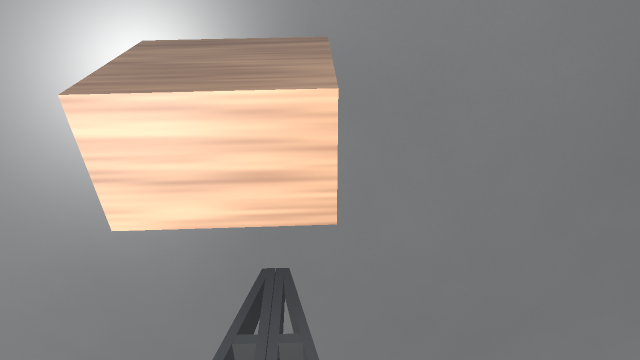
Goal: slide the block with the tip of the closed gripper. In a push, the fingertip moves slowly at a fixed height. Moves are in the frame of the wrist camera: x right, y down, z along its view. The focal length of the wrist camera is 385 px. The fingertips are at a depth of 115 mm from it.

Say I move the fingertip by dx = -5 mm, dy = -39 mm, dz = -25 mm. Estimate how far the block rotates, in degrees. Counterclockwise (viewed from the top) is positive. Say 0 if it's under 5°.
0
